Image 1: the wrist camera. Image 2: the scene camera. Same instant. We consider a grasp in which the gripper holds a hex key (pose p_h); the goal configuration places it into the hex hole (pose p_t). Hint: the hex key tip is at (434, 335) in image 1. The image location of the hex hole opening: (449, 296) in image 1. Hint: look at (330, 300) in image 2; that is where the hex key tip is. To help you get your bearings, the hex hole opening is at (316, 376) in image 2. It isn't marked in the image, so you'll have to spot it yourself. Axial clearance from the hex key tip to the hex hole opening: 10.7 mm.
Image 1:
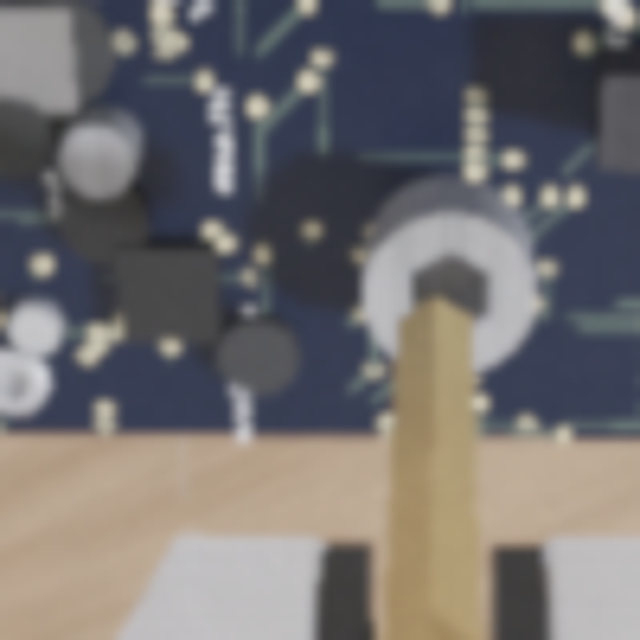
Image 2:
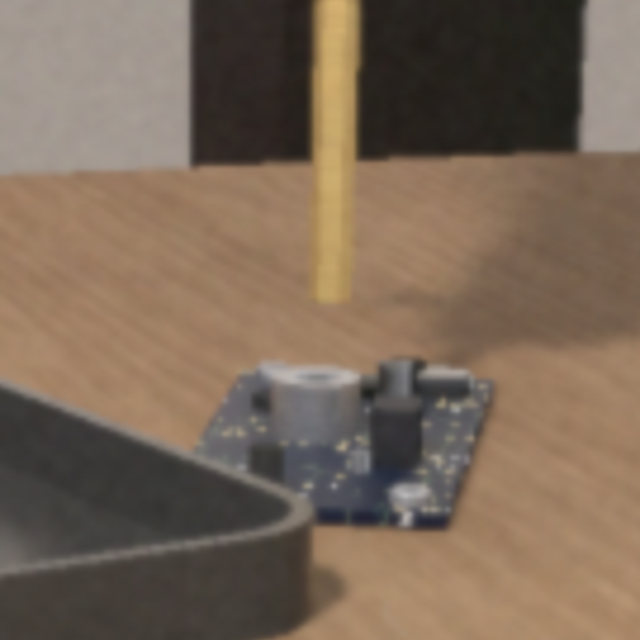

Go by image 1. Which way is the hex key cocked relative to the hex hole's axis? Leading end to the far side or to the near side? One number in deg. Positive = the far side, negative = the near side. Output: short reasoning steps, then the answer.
If it were straight, the hex key would be seen about 24° from end-on
It's seen about 24° from end-on
Its rear end leans 24 - 24 = 0°
Final answer: 0
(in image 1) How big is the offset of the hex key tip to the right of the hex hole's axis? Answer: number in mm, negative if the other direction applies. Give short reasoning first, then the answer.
Leading end at (434, 335), hex hole at (449, 296)
Gap along the axis ≈ 10.7 mm
Pushed straight in, it lands at (434, 275)
Its miss has a component of 14.5 px left
Scale that way ≈ 13.51 px/mm
Offset = 14.5 / 13.51 = 1.1 mm
Final answer: -1.1
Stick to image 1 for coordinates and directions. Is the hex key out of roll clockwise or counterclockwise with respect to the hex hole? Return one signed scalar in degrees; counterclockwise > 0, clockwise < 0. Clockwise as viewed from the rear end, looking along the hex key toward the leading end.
0
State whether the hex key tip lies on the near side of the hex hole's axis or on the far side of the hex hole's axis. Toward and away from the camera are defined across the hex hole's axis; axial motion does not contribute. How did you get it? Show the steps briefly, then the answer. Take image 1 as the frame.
Image 1: leading end at (434, 335), hex hole at (449, 296)
Image 2: leading end at (330, 300), hex hole at (316, 376)
Let g be the gap along the axis, d the offset away from image 1's camera, and s the offset to the right in image 1
s ≈ -1.1 mm
In image 1 it looks 2.6 mm out along the axis: 0.39 g + 0.92 d + 0.01 s = 2.6
In image 2 it looks 10.7 mm out along the axis: 0.98 g + 0.02 d - 0.21 s = 10.7
Solving: g = 10.7 mm, d = -1.7 mm
Final answer: Near side
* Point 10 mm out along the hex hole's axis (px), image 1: (449, 353)
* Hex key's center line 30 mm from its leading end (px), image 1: (432, 553)
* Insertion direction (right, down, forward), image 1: [0.03, -0.56, 0.83]
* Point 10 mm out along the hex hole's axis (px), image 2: (318, 306)
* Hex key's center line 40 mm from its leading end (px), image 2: (336, 12)
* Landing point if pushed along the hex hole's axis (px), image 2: (328, 375)
